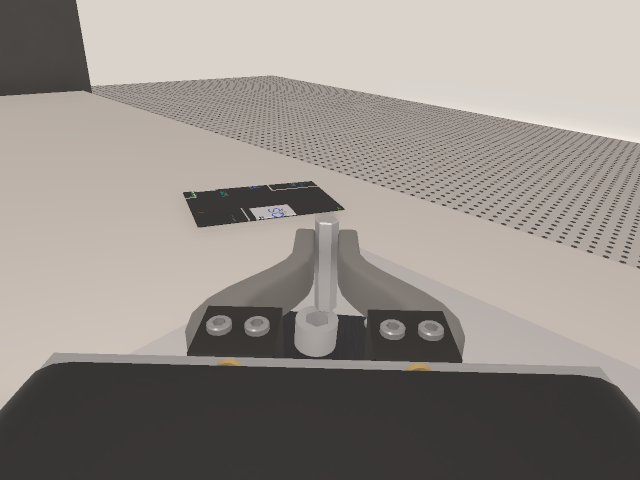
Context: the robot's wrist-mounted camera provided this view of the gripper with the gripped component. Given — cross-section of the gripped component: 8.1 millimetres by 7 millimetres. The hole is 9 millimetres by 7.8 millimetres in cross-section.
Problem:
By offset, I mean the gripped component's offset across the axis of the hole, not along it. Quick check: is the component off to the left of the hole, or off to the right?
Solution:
It's off to the right.
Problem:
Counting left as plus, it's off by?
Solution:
-3 mm
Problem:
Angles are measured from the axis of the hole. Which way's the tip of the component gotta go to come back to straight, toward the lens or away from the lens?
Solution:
Away
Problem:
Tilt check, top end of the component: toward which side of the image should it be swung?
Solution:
Right
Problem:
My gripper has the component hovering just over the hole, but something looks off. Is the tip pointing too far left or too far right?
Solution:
Too far right.
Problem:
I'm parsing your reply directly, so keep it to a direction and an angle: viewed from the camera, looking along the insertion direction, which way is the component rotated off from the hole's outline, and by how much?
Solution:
counterclockwise 22°
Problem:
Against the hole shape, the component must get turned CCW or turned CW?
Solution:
CW
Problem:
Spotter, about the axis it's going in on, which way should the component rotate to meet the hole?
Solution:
Clockwise
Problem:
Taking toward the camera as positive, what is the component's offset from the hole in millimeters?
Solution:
-6 mm
